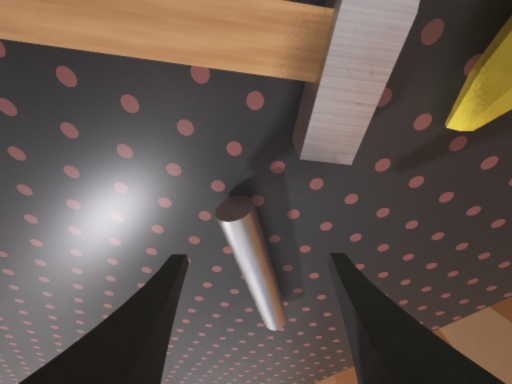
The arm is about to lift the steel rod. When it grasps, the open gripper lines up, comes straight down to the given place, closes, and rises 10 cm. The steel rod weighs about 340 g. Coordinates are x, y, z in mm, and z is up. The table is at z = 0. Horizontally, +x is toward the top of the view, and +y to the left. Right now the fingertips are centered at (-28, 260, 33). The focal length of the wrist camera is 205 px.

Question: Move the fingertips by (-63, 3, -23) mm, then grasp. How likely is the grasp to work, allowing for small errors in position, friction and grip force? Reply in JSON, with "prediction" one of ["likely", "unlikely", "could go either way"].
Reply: {"prediction": "could go either way"}

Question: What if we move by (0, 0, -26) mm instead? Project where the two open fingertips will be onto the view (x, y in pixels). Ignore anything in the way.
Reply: (200, 219) and (314, 218)

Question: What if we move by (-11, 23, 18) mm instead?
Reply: (127, 310) and (281, 309)
